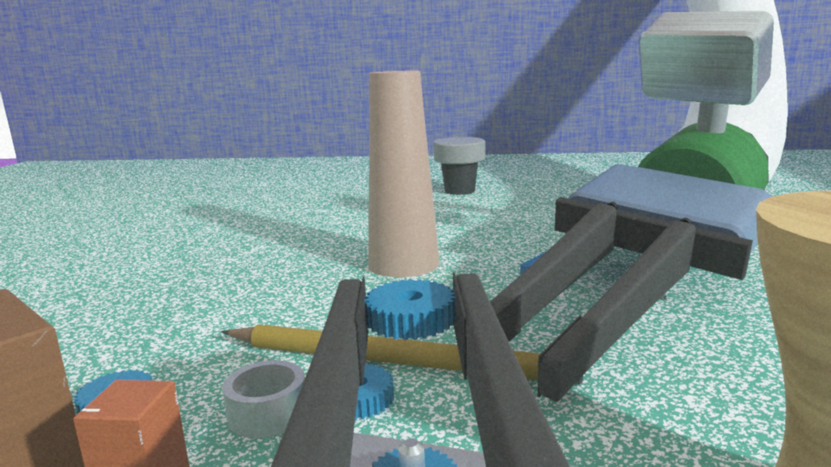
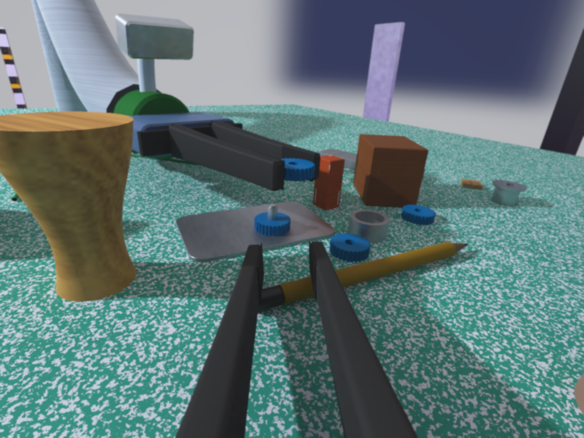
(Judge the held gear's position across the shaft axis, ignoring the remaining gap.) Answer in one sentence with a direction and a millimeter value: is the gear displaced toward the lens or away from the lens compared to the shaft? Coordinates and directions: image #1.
It is displaced 19 mm away from the lens.
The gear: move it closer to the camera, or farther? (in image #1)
Closer
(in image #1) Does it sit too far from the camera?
Yes.
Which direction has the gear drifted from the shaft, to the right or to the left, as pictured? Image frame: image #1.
It has drifted to the right.
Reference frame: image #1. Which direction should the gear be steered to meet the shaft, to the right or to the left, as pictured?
It should be steered to the left.
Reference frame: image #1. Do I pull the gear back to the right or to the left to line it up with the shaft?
left
